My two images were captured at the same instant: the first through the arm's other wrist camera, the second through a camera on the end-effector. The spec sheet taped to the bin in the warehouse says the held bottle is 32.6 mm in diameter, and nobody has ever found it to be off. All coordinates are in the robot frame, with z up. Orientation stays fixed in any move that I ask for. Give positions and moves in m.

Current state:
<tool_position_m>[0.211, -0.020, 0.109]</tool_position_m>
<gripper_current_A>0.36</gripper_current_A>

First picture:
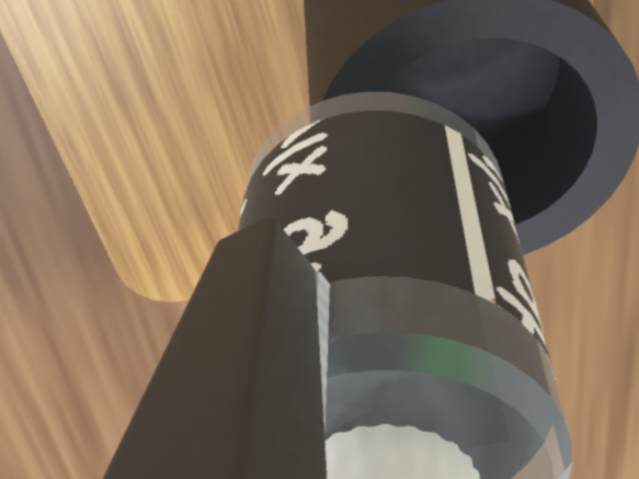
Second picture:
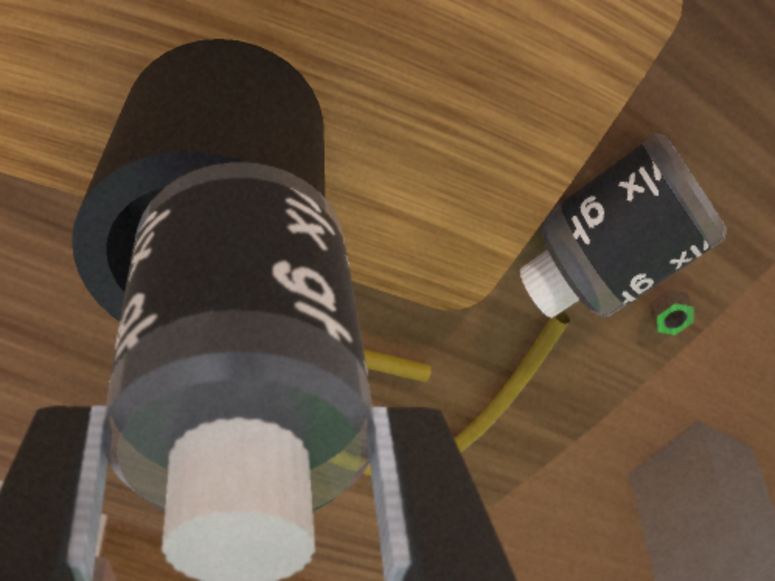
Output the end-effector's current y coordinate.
-0.020
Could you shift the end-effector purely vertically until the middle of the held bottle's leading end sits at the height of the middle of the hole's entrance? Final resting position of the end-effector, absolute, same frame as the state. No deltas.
[0.211, -0.020, 0.098]
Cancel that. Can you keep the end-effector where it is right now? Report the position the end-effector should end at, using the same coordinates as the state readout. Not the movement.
[0.211, -0.020, 0.109]
